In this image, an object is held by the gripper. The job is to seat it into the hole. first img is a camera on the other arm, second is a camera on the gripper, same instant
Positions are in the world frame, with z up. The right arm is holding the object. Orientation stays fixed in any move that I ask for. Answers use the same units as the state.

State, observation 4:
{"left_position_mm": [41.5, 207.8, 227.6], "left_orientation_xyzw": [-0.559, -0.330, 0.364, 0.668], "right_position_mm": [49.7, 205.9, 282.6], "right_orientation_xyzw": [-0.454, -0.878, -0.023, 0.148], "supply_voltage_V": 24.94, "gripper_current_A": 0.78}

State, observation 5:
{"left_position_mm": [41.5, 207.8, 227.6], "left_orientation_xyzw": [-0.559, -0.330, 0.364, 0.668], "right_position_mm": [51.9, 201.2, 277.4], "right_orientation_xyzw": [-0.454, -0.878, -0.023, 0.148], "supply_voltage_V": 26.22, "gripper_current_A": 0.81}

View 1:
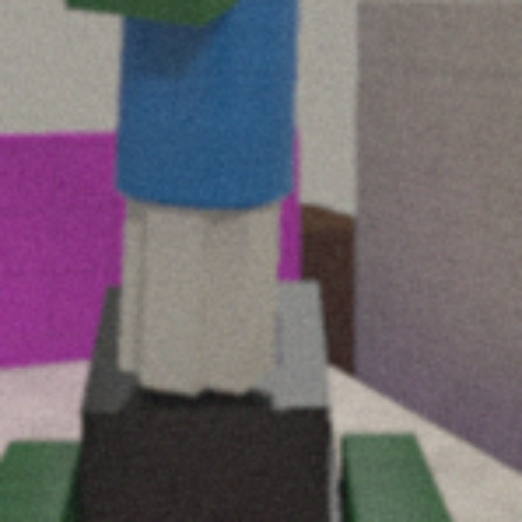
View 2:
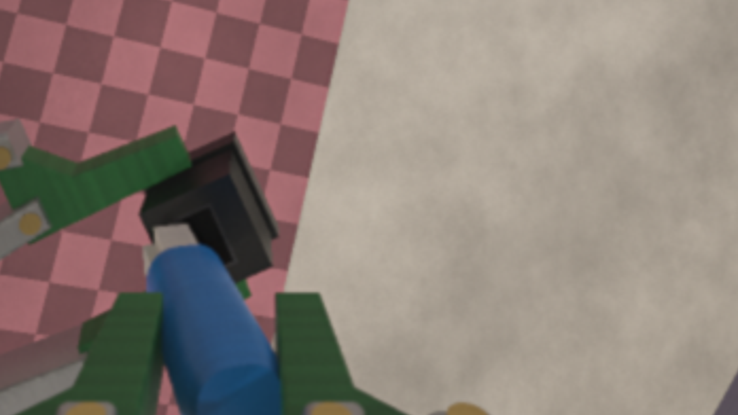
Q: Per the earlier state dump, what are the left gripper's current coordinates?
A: [41.5, 207.8, 227.6]
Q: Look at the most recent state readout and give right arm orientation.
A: [-0.454, -0.878, -0.023, 0.148]
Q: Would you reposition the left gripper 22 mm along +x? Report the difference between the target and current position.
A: [22.0, 0.0, 0.0]
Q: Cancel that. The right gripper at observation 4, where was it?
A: [49.7, 205.9, 282.6]
